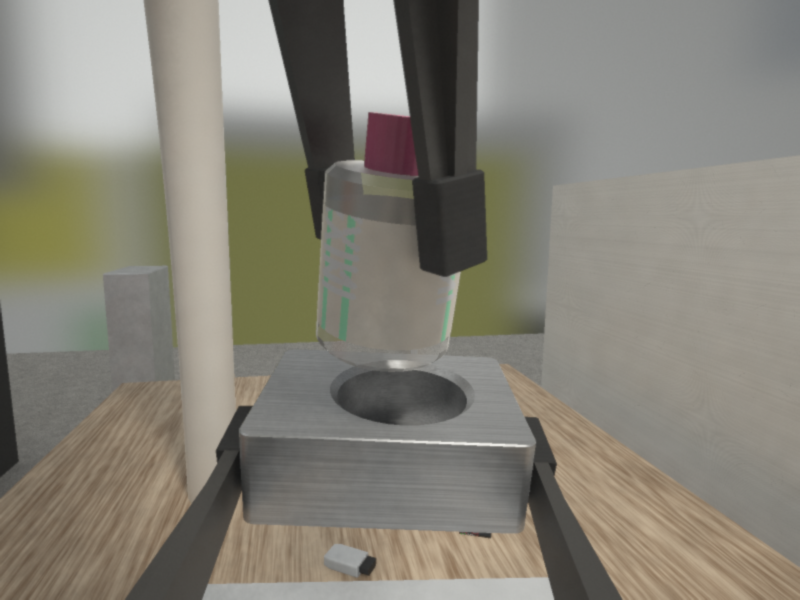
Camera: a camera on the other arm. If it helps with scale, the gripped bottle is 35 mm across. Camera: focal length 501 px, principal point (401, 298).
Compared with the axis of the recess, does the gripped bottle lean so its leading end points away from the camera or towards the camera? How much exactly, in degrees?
5° away
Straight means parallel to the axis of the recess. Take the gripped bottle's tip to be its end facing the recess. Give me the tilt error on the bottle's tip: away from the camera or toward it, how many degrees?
Away from the camera, 5°
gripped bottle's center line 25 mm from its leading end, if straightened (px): (385, 250)
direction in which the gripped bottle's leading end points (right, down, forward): [-0.11, 0.93, 0.35]
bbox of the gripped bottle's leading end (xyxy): [323, 319, 439, 371]
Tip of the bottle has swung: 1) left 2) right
1
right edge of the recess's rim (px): (467, 391)
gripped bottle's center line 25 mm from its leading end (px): (391, 252)
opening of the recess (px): (402, 388)
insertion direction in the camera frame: [-0.05, 0.96, 0.27]
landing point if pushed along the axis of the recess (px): (380, 392)
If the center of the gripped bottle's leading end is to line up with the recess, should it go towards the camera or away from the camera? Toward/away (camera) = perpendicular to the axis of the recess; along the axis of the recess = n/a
away
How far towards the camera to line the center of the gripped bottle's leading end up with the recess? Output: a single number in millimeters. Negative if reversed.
-3.3
